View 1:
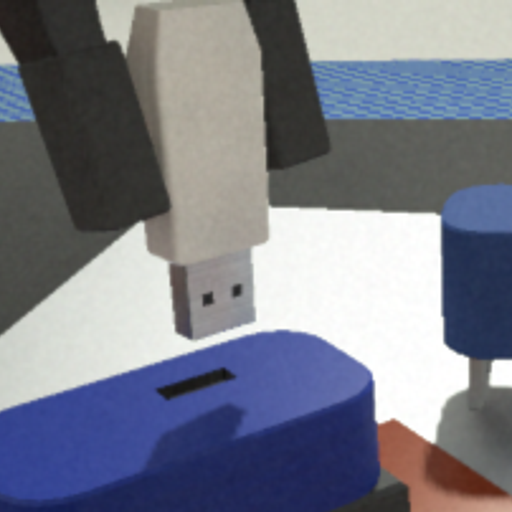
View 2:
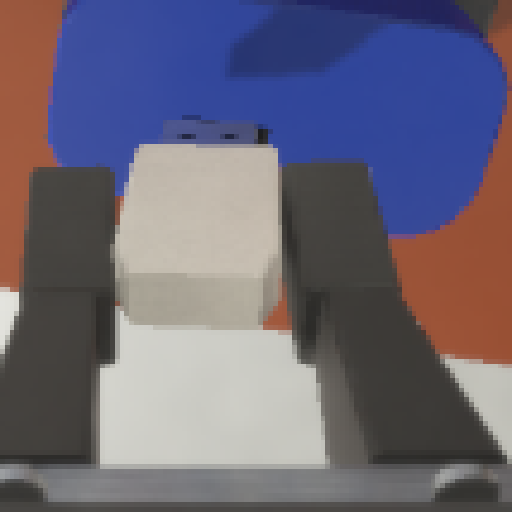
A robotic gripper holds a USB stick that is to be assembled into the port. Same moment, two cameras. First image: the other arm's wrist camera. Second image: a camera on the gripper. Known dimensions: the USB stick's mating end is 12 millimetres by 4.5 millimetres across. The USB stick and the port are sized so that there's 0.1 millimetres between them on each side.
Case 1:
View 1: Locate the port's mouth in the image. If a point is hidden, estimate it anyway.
[196, 383]

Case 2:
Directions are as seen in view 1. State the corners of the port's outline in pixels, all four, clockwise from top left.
[153, 389], [224, 367], [238, 377], [167, 400]

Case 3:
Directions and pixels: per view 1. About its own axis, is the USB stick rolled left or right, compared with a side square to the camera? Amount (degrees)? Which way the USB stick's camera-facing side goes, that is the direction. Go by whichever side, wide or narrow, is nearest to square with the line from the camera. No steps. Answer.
right, 35 degrees

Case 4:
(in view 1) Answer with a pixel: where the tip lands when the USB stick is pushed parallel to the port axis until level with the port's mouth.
[225, 386]

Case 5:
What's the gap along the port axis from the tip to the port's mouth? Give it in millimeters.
10 mm

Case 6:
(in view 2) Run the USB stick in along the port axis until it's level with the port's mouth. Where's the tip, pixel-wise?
[207, 109]

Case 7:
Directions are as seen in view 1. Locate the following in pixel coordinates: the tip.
[216, 327]

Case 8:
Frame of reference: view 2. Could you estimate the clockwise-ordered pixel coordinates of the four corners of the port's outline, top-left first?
[183, 115], [270, 128], [263, 159], [177, 147]

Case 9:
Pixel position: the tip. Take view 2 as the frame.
[209, 136]

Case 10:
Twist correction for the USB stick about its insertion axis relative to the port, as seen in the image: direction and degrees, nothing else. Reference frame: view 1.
clockwise 10°

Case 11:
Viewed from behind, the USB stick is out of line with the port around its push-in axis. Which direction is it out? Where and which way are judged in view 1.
Counterclockwise

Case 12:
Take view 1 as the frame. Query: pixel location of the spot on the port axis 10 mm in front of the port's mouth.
[186, 323]

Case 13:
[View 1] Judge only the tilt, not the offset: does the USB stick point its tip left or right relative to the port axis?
left

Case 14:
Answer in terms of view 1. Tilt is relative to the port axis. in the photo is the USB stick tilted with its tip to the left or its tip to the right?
left

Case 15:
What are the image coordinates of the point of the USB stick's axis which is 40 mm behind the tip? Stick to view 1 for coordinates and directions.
[192, 32]

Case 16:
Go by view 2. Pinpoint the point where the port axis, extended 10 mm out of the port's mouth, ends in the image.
[226, 167]

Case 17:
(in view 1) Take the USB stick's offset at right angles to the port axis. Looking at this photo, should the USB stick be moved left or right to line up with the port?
It should be moved left.

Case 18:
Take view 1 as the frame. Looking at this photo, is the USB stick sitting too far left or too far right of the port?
It's sitting too far right.

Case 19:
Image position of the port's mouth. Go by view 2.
[223, 138]

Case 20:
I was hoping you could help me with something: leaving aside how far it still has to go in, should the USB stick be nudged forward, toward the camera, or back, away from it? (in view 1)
back

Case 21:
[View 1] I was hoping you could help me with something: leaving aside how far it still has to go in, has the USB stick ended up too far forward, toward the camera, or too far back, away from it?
forward
